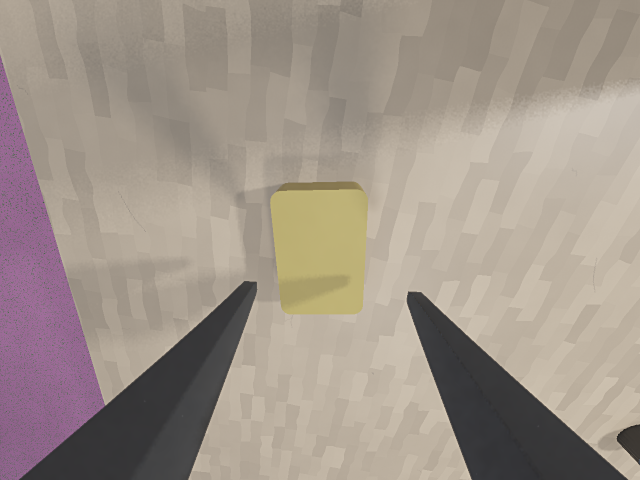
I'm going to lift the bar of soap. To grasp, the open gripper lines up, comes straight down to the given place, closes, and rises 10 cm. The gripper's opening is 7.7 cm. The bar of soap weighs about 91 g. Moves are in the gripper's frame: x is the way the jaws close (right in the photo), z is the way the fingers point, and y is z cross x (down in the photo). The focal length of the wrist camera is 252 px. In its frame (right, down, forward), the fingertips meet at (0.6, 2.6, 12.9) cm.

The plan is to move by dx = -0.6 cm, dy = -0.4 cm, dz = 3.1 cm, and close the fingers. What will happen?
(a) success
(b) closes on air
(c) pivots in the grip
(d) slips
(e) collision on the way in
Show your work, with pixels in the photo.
Open fingertips: (260, 251) and (384, 259)
Their height above the table: 2.2 cm
Way in: clear.
The fingers overlap it by 0.3 cm from their tips.
Width at the pads: 5.4 cm
Once gripped, the pads press on it about 5° from head-on.
Weight: about 91 g
Center of mass: (320, 250), 0.1 cm horizontally from the middle of where it's gripped
The pads can hold that.
Answer: a

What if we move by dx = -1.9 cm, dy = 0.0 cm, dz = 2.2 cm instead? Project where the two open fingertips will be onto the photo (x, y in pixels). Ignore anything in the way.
(235, 263) and (365, 271)

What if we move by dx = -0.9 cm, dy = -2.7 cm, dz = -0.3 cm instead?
(232, 238) and (400, 248)

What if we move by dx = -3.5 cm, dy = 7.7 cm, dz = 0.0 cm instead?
(206, 385) and (328, 393)

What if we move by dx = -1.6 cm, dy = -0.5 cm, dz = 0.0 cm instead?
(224, 276) and (376, 285)
